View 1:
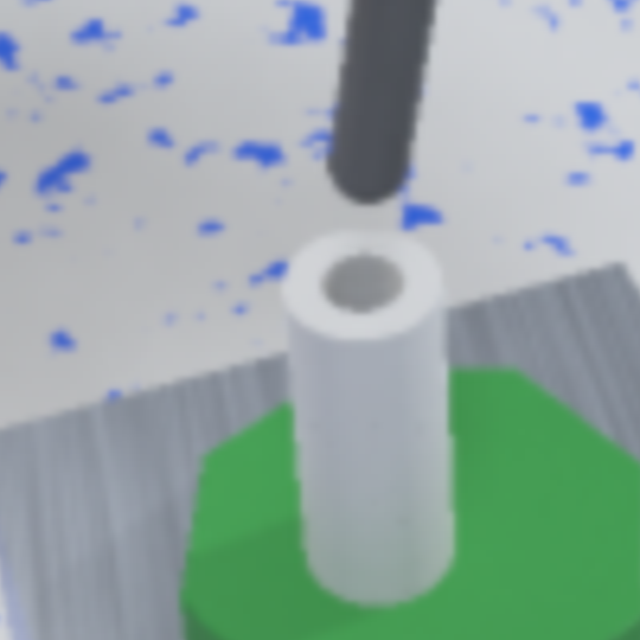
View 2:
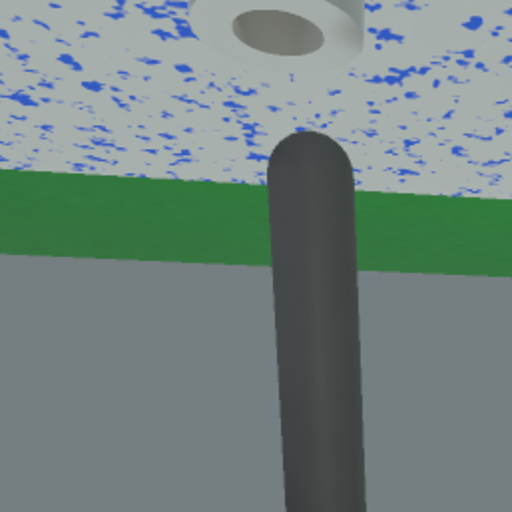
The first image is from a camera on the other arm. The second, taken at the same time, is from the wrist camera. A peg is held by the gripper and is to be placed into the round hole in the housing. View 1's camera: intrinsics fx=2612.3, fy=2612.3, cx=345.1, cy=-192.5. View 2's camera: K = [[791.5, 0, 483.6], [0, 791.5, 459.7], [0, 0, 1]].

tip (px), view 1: (363, 193)
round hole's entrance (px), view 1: (362, 282)
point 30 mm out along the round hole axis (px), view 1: (345, 20)
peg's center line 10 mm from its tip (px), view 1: (377, 108)
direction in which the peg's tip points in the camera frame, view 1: [-0.11, 0.84, 0.54]
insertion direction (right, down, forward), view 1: [0.05, 0.84, 0.54]
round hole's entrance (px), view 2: (278, 34)
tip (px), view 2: (308, 132)
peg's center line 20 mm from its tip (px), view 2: (319, 364)
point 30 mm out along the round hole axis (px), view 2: (275, 381)
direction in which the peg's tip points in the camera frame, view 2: [-0.01, -0.98, -0.18]
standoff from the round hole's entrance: 8 mm
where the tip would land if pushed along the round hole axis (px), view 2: (309, 35)
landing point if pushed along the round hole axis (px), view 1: (368, 263)

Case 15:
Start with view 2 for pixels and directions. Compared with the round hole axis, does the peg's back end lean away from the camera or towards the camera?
away

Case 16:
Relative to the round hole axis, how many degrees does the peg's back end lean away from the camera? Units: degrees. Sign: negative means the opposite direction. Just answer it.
+9

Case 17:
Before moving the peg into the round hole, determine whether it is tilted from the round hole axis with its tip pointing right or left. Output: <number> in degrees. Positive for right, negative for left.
-3

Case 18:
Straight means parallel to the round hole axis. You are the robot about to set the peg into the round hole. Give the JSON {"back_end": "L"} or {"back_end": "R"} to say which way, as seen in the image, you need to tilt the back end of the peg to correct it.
{"back_end": "L"}

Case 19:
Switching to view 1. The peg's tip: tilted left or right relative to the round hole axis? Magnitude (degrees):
9° left
